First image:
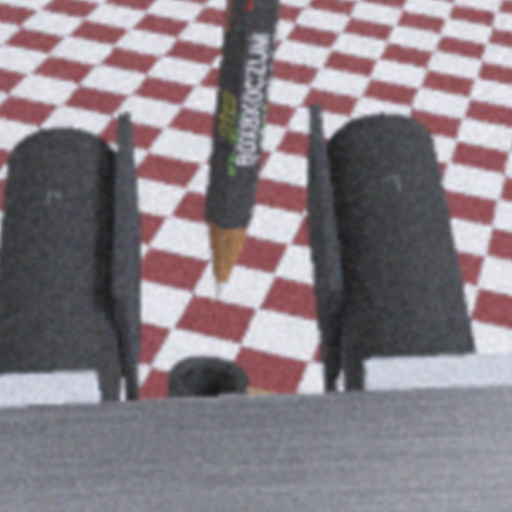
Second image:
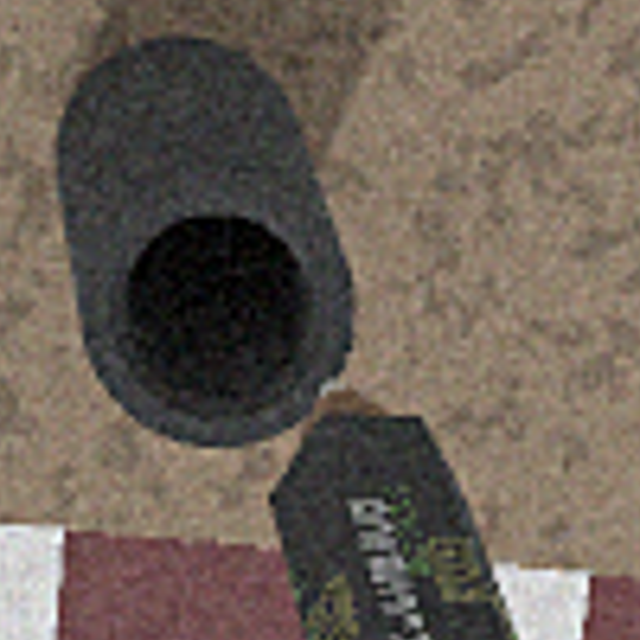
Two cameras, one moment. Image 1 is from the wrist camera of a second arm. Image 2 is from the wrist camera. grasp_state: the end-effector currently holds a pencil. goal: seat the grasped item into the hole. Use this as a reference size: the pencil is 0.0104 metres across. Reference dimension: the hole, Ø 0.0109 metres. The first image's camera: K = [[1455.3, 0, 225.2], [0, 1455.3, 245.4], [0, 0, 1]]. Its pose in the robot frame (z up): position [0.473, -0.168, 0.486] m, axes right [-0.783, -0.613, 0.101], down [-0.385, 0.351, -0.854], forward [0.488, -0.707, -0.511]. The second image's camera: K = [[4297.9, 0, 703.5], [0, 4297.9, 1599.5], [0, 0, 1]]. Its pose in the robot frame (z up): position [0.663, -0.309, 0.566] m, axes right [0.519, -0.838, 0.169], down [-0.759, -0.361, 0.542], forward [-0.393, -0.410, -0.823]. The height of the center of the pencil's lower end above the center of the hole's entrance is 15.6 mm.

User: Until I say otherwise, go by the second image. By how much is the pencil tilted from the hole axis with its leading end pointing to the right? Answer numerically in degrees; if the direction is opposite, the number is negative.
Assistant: 0
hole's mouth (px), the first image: (208, 378)
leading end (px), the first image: (218, 298)
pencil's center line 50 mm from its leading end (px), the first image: (246, 65)
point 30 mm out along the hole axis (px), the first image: (223, 249)
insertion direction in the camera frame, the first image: [-0.10, 0.85, 0.51]
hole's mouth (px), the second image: (218, 312)
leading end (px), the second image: (333, 389)
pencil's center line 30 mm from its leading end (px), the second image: (392, 576)
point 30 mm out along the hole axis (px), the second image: (262, 481)
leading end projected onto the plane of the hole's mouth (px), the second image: (307, 306)
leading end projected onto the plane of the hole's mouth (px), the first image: (211, 363)
